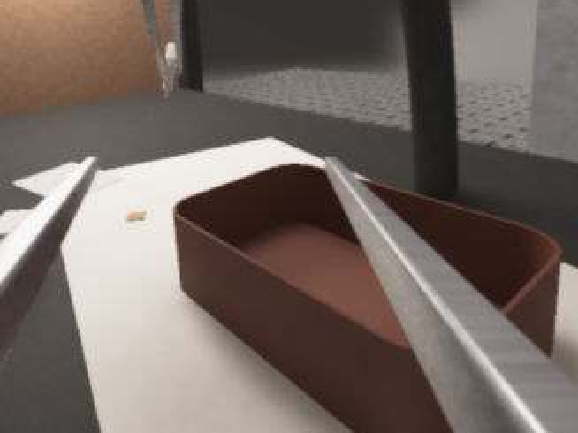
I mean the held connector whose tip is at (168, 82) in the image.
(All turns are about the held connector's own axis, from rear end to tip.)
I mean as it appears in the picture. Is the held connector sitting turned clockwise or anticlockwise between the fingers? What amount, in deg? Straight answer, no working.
14° clockwise
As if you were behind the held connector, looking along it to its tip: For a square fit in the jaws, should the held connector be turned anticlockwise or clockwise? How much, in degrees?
14° clockwise
